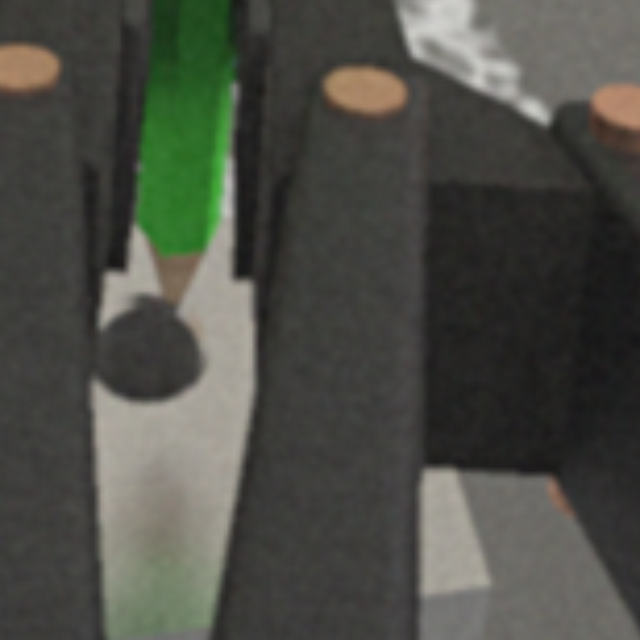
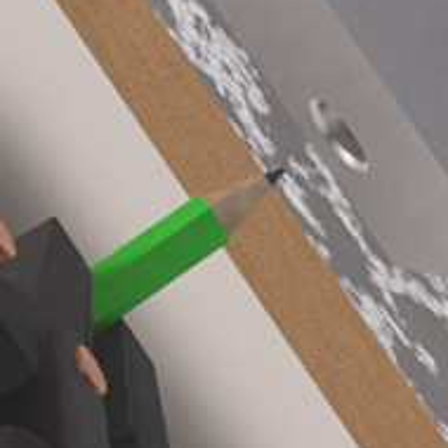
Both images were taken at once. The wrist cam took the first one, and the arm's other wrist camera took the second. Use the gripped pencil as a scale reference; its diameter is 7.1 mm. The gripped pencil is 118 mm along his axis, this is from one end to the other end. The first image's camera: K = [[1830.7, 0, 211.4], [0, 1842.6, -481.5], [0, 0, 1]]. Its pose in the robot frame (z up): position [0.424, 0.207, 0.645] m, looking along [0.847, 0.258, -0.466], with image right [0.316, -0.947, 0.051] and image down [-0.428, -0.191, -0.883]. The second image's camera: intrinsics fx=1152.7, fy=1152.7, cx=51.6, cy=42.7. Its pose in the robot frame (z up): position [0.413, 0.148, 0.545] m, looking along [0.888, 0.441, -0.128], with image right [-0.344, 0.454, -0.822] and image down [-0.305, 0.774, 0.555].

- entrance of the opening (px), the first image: (146, 347)
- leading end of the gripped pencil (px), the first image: (172, 314)
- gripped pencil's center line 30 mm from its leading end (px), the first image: (192, 48)
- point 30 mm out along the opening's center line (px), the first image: (159, 100)
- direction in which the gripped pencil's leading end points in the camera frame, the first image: [-0.06, 0.89, 0.46]
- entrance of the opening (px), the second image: (337, 135)
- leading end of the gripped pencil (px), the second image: (283, 169)
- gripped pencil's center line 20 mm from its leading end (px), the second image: (152, 259)
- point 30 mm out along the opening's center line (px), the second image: (151, 268)
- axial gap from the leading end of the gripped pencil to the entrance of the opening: 9.6 mm
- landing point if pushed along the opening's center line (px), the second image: (344, 126)
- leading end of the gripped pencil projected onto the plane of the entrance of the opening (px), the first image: (167, 389)

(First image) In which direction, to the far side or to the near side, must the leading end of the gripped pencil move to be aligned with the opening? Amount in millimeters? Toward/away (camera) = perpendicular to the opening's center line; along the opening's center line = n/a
far side, 4.1 mm

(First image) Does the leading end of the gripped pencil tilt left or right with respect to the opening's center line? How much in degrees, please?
left, 1°

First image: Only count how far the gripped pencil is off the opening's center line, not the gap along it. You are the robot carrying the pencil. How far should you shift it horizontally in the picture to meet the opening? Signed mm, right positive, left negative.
-2.1 mm

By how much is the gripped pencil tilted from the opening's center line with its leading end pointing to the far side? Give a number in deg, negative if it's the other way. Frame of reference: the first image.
0
